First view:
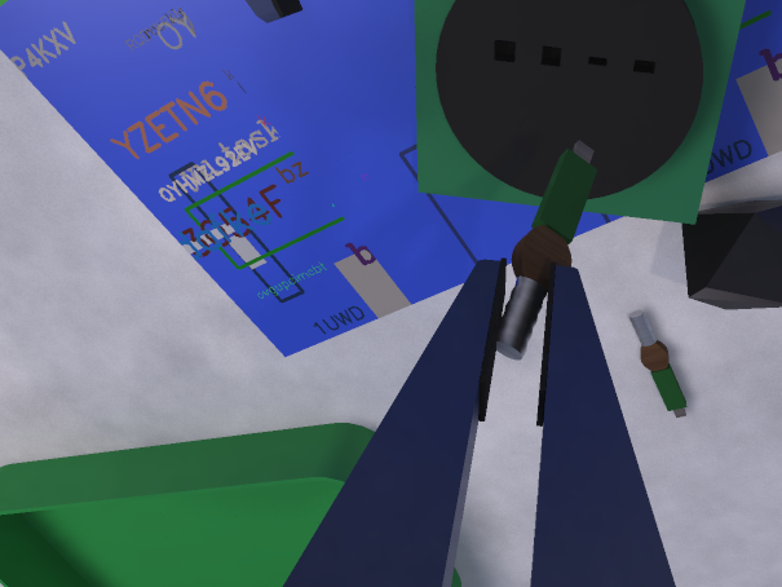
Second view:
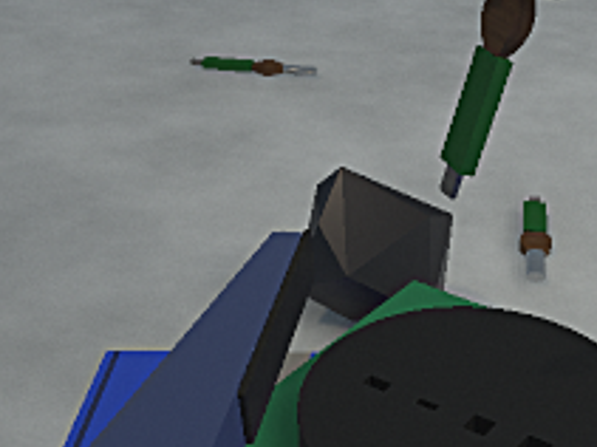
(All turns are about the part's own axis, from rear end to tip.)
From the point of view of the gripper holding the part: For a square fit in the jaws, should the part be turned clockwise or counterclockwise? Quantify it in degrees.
Counterclockwise, 31°
